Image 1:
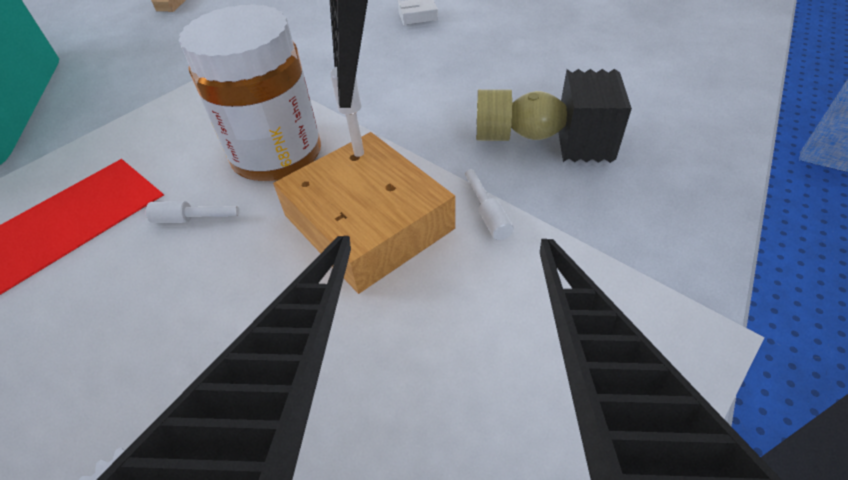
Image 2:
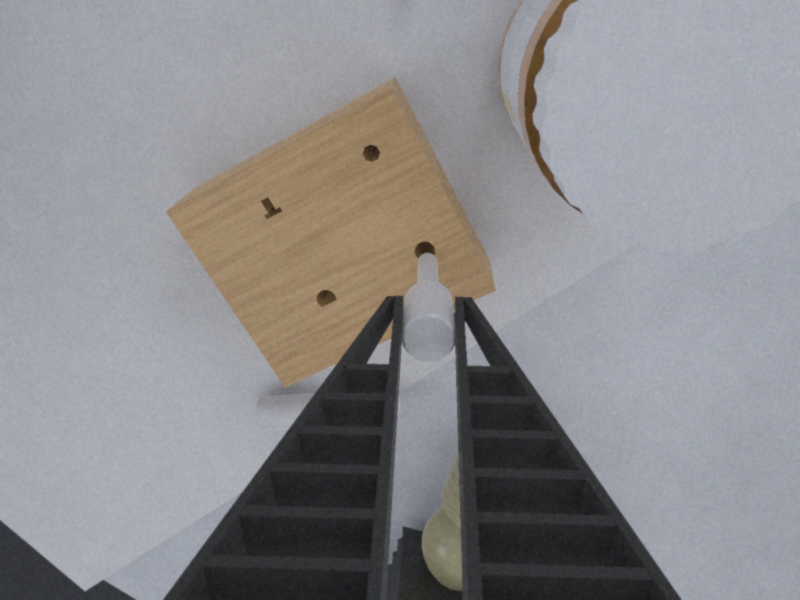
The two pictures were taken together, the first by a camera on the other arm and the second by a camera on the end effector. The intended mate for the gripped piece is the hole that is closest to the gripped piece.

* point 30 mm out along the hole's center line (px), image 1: x=344, y=102
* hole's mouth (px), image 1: x=354, y=157
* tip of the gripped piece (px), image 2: x=427, y=262
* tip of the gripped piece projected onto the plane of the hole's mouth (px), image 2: x=427, y=260
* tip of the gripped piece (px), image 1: x=359, y=153
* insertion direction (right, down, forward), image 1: [0.05, 0.66, 0.75]
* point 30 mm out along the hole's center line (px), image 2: x=423, y=300
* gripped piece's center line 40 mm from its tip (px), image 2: x=428, y=333
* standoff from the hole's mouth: 1.2 mm
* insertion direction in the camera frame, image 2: [0.04, -0.40, 0.91]
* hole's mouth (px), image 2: x=424, y=251
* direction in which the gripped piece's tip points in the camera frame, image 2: [0.03, -0.39, 0.92]
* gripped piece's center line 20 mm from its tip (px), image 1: x=351, y=118
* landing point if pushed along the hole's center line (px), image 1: x=359, y=155
